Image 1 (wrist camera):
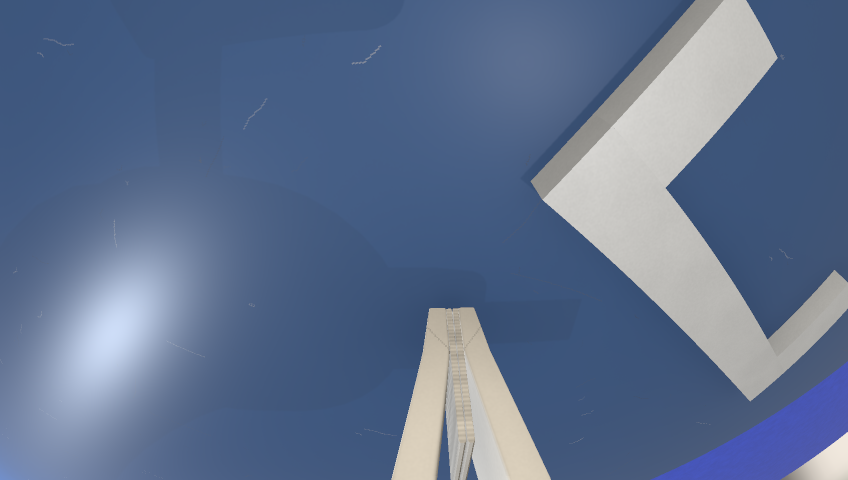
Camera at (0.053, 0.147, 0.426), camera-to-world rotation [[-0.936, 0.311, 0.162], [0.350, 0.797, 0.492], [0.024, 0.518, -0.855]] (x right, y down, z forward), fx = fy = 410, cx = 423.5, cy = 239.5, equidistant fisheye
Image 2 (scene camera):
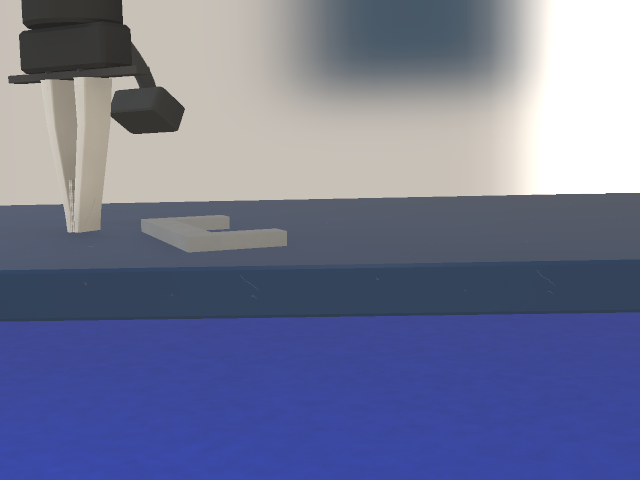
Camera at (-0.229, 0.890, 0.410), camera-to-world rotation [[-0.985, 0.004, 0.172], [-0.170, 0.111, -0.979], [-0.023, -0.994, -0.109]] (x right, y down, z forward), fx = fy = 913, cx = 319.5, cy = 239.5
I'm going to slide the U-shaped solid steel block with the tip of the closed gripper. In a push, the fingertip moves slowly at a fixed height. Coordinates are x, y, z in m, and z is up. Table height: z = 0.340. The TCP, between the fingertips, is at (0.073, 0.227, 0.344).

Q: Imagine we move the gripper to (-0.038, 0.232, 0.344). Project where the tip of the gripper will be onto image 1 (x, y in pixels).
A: (778, 231)

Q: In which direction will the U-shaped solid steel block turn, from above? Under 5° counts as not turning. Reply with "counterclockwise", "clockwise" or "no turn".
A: clockwise

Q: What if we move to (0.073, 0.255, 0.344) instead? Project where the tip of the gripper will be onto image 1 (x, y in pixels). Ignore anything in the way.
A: (476, 394)
